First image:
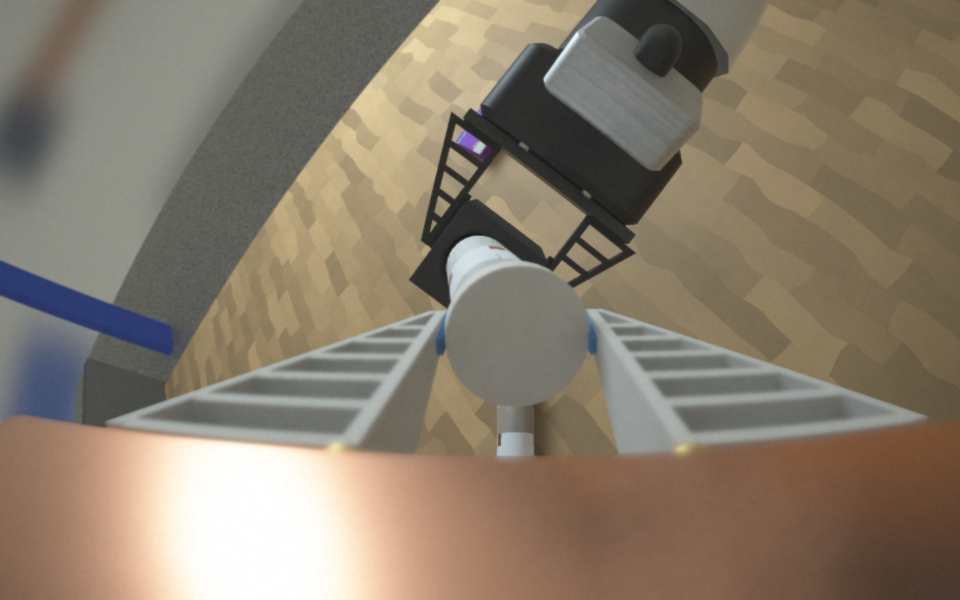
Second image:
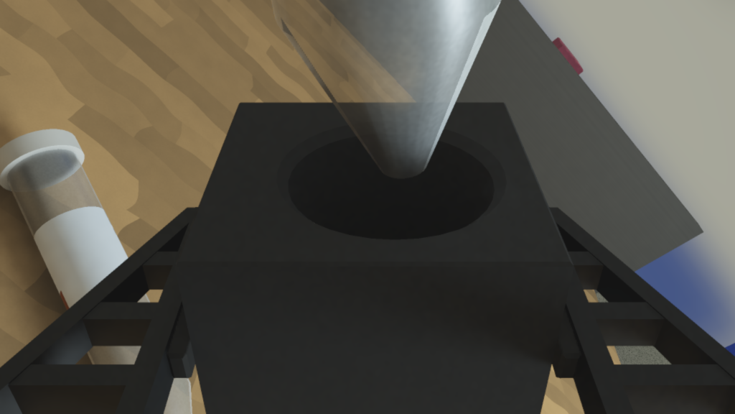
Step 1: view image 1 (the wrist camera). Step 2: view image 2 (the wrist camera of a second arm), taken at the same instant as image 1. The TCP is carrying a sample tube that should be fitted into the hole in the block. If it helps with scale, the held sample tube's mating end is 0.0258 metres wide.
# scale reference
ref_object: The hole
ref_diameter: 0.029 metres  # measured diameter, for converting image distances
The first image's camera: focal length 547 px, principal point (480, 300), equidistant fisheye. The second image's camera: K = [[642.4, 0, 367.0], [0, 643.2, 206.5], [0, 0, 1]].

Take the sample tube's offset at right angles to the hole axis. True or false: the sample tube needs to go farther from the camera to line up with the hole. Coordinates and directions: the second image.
True

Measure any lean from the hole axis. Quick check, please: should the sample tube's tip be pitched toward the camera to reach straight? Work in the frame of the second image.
Yes

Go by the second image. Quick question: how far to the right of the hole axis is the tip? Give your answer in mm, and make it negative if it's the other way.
1.7

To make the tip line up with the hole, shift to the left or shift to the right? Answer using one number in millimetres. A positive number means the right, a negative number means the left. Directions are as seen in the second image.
-1.7

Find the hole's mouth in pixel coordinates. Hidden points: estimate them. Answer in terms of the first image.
(475, 265)

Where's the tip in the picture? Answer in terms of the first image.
(474, 260)

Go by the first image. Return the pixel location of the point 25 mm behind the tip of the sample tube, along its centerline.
(479, 268)

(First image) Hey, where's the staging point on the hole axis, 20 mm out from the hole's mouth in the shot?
(471, 272)

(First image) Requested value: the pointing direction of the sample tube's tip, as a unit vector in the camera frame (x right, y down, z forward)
[-0.08, -0.20, 0.98]

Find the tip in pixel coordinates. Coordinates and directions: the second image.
(403, 164)

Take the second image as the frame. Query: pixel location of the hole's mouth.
(390, 171)

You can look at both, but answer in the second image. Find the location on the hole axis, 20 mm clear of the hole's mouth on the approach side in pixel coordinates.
(394, 31)

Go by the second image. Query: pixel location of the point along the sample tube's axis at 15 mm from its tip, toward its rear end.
(393, 63)

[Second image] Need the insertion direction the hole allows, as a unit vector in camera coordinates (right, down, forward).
[0.00, 0.83, 0.55]

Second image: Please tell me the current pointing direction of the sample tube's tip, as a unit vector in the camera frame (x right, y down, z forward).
[0.11, 0.77, 0.62]

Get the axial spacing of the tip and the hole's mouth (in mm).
2.4

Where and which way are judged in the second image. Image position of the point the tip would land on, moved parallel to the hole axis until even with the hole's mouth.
(402, 179)

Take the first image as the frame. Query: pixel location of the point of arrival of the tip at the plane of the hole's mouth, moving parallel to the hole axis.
(475, 259)
